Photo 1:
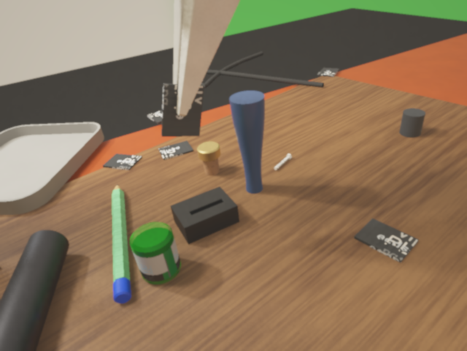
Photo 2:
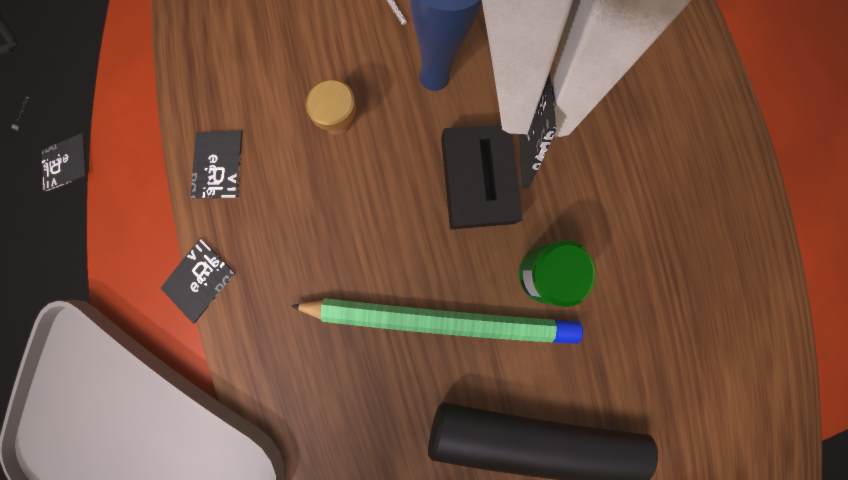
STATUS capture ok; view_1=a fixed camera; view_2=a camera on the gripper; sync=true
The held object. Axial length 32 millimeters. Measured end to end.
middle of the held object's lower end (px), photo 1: [180, 136]
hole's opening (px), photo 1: [206, 206]
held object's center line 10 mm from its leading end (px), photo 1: [181, 120]
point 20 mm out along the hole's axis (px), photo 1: [202, 184]
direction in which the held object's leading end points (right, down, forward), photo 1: [-0.13, 0.89, 0.44]
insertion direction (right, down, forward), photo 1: [0.10, 0.83, 0.56]
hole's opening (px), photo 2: [488, 169]
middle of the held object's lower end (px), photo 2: [523, 152]
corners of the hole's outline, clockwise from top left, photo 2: [479, 139], [489, 138], [496, 199], [486, 200]
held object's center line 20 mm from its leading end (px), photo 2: [537, 114]
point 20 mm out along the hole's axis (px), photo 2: [497, 157]
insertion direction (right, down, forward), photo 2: [-0.03, 0.07, 1.00]
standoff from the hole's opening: 60 mm
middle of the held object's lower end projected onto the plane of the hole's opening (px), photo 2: [489, 188]
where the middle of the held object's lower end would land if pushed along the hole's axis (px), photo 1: [196, 210]
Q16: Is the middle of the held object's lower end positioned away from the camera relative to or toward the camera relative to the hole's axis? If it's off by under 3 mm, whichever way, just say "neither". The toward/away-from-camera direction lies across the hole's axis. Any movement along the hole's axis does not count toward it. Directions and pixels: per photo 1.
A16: neither
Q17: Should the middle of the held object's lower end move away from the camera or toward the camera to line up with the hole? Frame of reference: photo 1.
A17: away
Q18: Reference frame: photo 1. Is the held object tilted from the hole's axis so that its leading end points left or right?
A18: left
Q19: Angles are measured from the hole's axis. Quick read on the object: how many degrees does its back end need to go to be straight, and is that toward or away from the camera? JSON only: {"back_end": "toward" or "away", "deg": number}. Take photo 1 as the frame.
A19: {"back_end": "toward", "deg": 5}
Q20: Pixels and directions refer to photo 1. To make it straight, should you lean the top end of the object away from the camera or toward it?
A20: toward
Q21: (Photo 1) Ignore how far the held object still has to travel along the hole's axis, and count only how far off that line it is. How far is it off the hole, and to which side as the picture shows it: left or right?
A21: 8 mm to the left
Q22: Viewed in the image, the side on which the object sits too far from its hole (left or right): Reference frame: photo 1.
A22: Left
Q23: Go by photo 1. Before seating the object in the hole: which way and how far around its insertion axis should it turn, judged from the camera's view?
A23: counterclockwise 8°
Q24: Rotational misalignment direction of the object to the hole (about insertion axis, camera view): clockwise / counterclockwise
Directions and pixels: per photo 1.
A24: clockwise
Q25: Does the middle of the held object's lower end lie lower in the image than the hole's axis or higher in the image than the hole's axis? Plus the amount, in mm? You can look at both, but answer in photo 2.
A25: 8 mm lower
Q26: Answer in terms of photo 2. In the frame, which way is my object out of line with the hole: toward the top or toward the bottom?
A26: bottom
